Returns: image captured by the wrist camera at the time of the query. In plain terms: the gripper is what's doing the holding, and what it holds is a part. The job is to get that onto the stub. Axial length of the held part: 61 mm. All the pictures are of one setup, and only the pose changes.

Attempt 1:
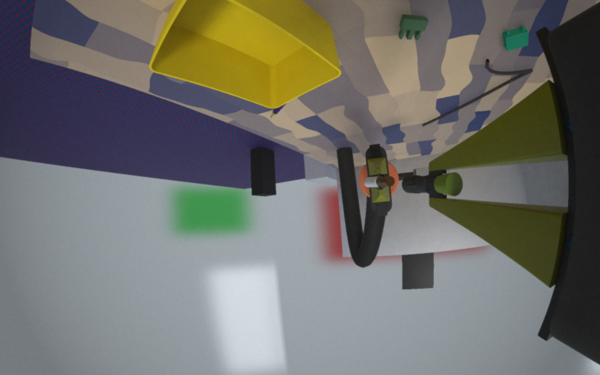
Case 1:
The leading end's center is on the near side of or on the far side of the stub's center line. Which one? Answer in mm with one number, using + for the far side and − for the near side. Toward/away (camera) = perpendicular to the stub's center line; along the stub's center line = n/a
5.2

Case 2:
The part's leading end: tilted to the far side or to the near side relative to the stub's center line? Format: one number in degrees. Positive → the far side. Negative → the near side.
0.0
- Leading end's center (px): (408, 184)
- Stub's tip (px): (390, 181)
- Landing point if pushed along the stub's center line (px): (395, 184)

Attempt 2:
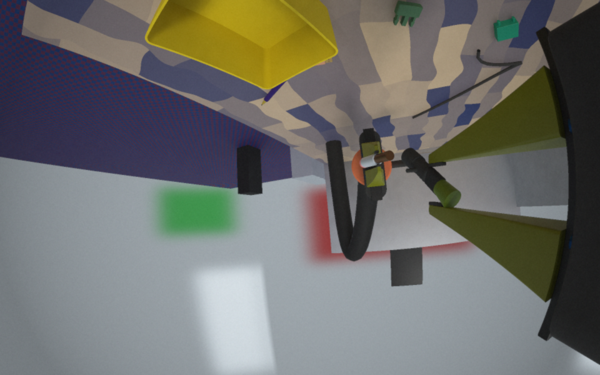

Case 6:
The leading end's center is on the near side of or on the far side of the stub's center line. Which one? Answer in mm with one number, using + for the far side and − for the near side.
1.7
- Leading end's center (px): (408, 155)
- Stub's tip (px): (389, 155)
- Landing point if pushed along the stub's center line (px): (392, 159)

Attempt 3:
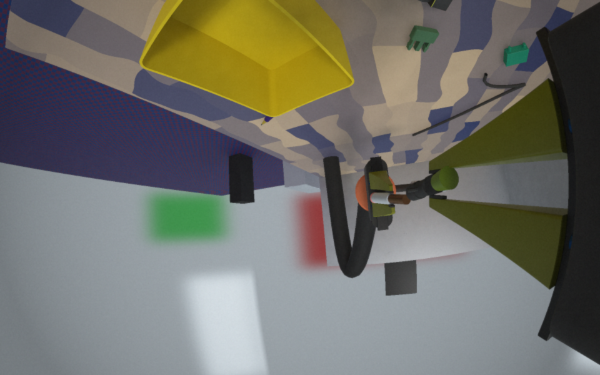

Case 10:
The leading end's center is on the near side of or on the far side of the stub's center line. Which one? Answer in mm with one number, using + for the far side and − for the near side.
-4.3

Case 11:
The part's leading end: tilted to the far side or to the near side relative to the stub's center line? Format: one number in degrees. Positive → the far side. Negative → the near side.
13.6
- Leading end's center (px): (413, 192)
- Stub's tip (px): (406, 199)
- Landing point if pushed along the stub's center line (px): (403, 192)

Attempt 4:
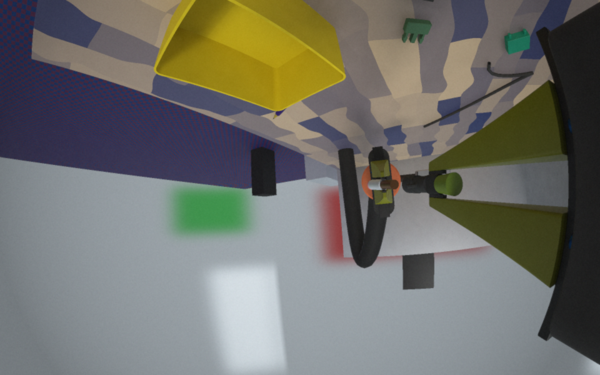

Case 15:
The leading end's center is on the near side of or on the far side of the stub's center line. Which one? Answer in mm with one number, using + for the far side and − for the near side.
0.0

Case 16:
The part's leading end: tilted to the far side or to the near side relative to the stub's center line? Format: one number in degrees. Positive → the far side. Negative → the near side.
0.0
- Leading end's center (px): (408, 184)
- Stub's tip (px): (394, 184)
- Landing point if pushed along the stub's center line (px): (394, 184)

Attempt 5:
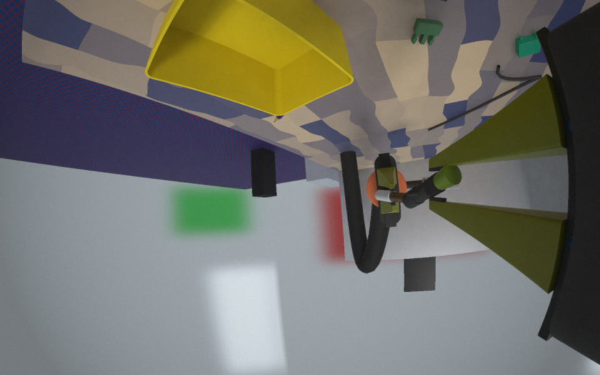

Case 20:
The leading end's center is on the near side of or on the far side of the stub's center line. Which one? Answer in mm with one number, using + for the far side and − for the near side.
-3.9
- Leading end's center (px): (409, 200)
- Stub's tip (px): (405, 198)
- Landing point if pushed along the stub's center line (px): (401, 199)

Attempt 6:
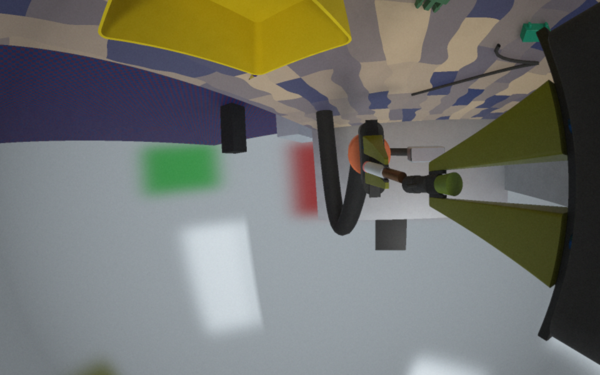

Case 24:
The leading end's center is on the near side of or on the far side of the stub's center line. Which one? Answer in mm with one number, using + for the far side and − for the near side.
6.8

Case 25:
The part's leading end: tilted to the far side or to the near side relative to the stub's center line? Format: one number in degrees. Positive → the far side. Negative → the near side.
10.7
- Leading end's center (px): (408, 184)
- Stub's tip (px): (402, 177)
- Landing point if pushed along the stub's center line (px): (407, 183)

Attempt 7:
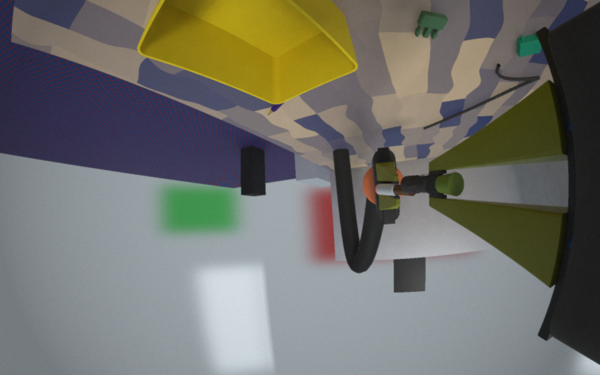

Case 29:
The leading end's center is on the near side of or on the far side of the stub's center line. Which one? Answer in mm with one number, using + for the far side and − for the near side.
-6.1

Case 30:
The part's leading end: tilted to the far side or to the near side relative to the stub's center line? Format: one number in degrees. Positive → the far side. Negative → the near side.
0.0
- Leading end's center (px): (407, 184)
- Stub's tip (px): (412, 190)
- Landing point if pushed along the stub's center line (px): (406, 184)
